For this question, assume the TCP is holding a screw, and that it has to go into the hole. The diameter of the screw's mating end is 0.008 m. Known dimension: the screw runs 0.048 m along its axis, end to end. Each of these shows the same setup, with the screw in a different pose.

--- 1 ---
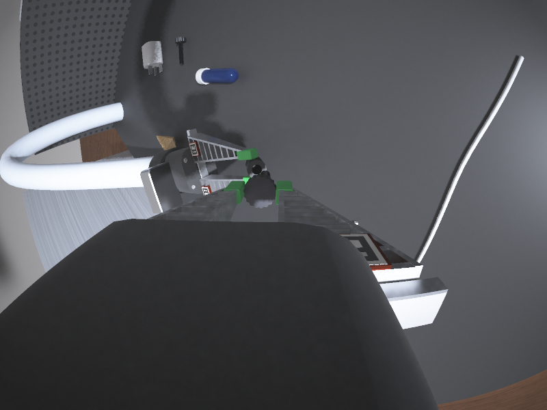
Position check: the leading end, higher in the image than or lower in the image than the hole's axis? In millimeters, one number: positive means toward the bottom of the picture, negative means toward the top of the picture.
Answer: 0

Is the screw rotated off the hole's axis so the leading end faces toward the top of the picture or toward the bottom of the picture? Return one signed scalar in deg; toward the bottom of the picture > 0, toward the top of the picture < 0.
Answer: 0.0
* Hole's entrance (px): (256, 169)
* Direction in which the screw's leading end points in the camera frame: [0.03, -0.33, 0.94]

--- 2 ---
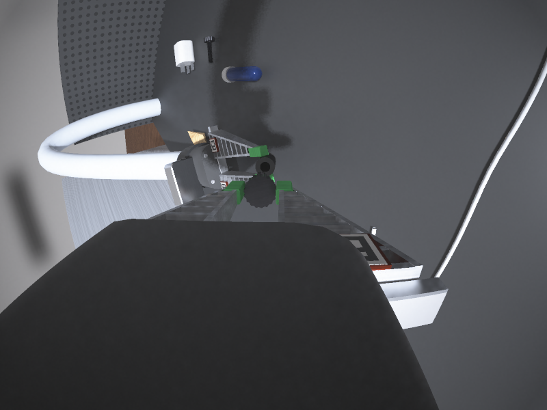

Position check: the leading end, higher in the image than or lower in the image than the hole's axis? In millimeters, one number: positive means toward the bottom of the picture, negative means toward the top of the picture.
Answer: 3

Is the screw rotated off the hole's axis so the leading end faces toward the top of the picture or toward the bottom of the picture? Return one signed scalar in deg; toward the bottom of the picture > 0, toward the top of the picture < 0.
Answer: 1.2
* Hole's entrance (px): (265, 166)
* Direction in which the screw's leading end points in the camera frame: [-0.03, -0.31, 0.95]

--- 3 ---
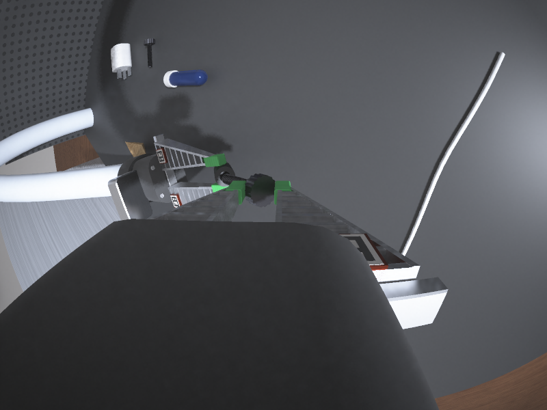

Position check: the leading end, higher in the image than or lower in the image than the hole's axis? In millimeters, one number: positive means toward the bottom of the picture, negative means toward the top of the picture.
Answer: -2

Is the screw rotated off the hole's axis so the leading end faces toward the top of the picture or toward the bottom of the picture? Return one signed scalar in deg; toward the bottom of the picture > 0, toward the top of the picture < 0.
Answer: 0.6
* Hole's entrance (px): (225, 176)
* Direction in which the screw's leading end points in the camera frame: [-0.62, -0.24, 0.74]

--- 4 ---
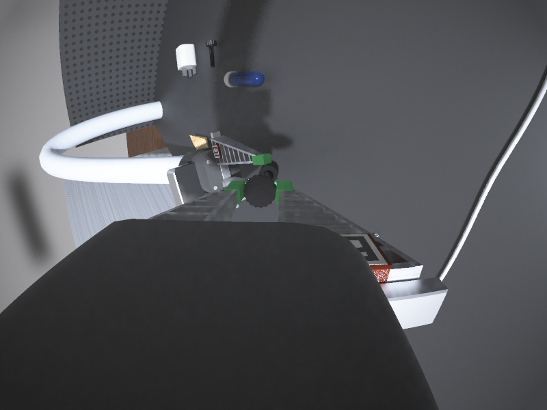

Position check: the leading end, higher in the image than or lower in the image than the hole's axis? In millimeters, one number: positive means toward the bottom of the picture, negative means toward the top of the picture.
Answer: -3

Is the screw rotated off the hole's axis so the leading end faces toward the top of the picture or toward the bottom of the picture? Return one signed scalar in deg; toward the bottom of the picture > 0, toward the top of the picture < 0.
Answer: 1.4
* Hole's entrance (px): (268, 175)
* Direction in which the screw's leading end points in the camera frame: [0.06, -0.30, 0.95]
